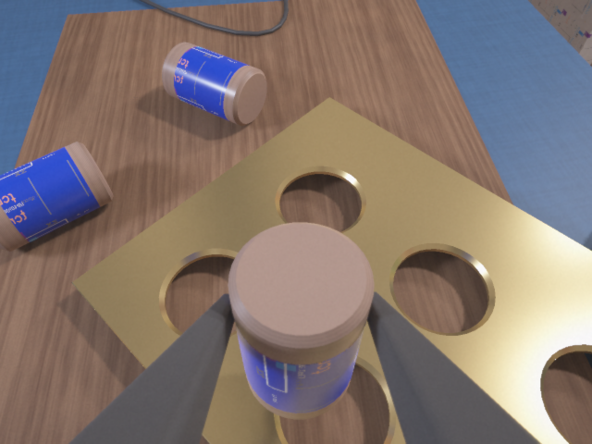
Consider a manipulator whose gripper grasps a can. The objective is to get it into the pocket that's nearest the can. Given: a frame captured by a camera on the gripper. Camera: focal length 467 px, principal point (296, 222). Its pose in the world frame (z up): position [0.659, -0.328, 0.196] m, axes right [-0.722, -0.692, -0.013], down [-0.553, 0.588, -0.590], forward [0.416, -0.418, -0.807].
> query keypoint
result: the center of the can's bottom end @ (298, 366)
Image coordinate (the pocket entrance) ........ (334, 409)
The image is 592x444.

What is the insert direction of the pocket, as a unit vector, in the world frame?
[0.00, 0.00, -1.00]

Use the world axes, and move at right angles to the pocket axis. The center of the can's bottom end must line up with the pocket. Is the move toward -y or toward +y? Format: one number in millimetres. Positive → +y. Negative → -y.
-5.0

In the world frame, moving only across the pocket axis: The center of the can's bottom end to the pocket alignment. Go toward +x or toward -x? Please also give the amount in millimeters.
13.4 mm -x

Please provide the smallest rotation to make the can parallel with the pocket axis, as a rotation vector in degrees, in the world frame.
[-2, -1, 0]

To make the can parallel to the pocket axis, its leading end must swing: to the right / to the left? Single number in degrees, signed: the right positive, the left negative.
+1

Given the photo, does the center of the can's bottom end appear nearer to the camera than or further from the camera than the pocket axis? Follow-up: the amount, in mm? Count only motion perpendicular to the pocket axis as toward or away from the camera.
4.2 mm further

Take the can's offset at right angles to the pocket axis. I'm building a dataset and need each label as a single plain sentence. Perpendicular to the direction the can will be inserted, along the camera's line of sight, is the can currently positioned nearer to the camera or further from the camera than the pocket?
It is positioned further from the camera.

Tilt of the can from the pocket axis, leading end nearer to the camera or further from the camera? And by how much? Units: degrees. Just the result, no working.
2 degrees nearer

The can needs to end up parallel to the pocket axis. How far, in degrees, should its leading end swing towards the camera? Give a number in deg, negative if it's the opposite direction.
-2
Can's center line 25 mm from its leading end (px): (299, 333)
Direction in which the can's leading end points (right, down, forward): [-0.01, 0.62, 0.78]
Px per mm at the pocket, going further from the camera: 2.8

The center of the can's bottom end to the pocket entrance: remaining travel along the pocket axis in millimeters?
Unclear from nearly end-on: roughly 14 to 34 mm. A side view would settle it.
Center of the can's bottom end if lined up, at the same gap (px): (339, 383)
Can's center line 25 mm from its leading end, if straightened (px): (298, 336)
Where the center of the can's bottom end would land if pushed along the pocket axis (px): (299, 394)
